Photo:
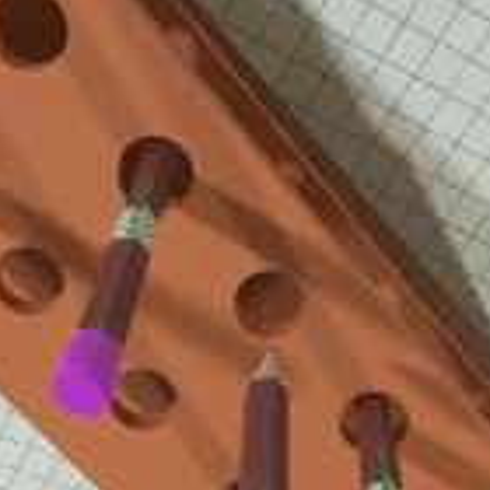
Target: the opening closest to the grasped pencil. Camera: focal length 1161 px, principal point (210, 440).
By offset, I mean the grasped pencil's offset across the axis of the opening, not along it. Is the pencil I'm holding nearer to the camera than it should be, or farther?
It's nearer than it should be.

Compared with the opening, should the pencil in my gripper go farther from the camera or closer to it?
It should go farther from the camera.

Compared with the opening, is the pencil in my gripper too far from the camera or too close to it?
It's too close to the camera.
